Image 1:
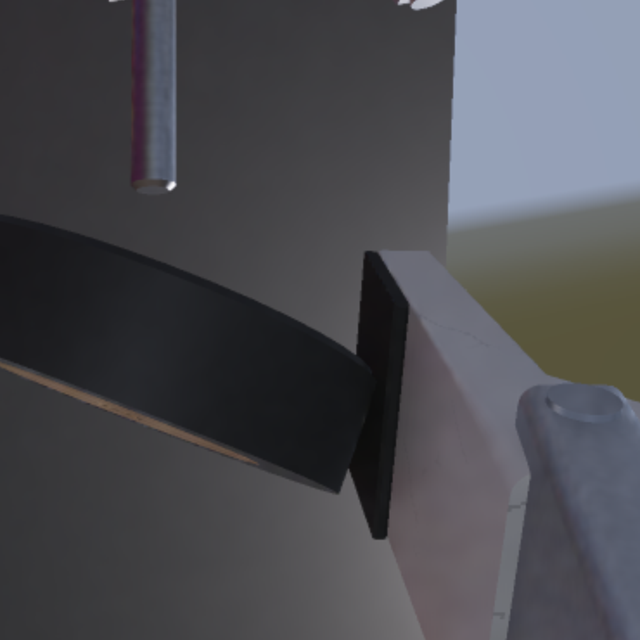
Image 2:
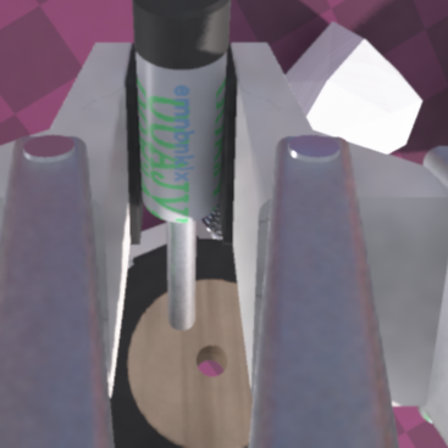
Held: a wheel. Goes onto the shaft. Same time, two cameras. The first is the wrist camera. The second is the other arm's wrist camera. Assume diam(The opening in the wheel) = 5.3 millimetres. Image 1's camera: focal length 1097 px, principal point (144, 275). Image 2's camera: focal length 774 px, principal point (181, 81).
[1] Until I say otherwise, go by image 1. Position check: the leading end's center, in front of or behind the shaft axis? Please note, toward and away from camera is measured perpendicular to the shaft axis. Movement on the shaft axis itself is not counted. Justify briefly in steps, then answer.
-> Image 1: leading end at (161, 300), shaft at (153, 190)
Image 2: leading end at (212, 360), shaft at (181, 321)
Let g be the gap along the axis, d the offset away from image 1's camera, and s the offset to the right in image 1
s ≈ 0.9 mm
In image 1 it looks 10.7 mm out along the axis: 0.97 g + 0.25 d = 10.7
In image 2 it looks 5.2 mm across the axis (right is positive): 1.0 d + 0.02 s = 5.2
Solving: g = 9.7 mm, d = 5.2 mm
=> behind

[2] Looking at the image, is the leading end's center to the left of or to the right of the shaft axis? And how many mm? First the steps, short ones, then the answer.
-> Leading end at (161, 300), shaft at (153, 190)
Gap along the axis ≈ 9.8 mm
Pushed straight on, it lands at (161, 203)
Its miss has a component of 8.9 px to the right
Scale that way ≈ 10.31 px/mm
Offset = 8.9 / 10.31 = 0.9 mm
=> 0.9 mm right

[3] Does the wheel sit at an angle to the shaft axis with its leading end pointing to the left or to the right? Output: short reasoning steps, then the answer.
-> Leading end at (161, 300)
10 mm back along its center line: (124, 396)
If it were straight, that would be at (161, 403)
The difference has a component of 36.4 px to the left
At about 10.39 px/mm, that's 36.4 / 10.39 = 3.5 mm
Its back end leans asin(3.5 / 10) = 20° that way, so its leading end points to the right
=> right
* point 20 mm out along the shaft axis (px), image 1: (151, 402)
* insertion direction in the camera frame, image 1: [0.01, -0.98, 0.17]
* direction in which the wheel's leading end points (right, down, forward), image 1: [0.36, -0.92, 0.15]
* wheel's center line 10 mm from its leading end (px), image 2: (210, 373)
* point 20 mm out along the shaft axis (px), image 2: (181, 390)
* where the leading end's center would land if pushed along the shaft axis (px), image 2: (213, 325)

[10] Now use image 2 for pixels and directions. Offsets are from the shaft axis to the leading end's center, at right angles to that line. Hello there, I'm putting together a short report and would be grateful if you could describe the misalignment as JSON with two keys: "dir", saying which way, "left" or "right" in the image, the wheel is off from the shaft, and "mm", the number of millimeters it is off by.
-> {"dir": "right", "mm": 5.2}

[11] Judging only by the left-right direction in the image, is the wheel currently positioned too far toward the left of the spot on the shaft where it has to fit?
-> No
